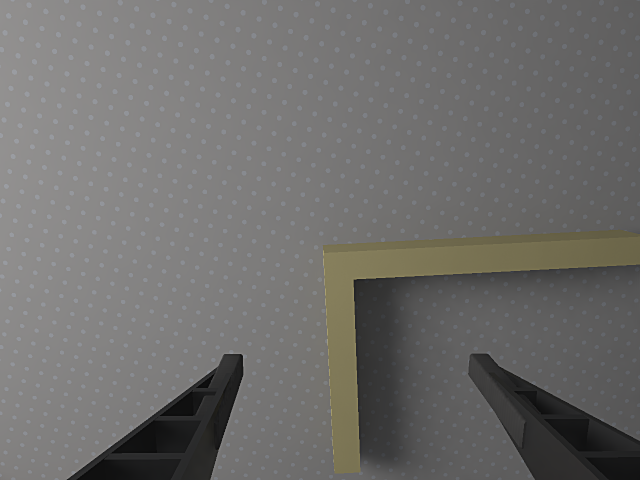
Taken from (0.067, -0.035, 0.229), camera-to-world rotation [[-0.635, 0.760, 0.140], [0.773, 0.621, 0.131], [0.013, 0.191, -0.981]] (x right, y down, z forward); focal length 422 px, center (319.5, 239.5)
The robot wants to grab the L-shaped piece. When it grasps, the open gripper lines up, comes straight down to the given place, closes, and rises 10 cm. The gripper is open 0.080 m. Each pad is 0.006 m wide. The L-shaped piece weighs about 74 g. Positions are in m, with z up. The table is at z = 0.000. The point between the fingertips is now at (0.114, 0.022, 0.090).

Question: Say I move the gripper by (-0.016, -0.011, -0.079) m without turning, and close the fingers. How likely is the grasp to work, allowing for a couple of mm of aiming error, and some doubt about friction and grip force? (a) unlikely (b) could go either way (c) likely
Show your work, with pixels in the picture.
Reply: Open fingertips: (269, 258) and (420, 258)
Their height above the table: 0.012 m
Way in: a finger hits the L-shaped piece at (425, 255).
Answer: a

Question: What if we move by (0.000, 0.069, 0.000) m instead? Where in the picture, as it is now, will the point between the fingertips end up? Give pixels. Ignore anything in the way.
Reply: (495, 471)

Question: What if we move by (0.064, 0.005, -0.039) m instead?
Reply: (268, 428)

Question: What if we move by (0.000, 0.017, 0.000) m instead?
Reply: (391, 391)

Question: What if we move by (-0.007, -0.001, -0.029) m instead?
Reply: (359, 318)

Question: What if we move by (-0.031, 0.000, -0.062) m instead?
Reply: (384, 258)

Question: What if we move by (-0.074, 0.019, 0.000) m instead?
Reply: (541, 240)

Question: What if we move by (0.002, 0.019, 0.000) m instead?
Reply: (393, 399)

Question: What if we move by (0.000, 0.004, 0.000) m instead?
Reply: (364, 371)
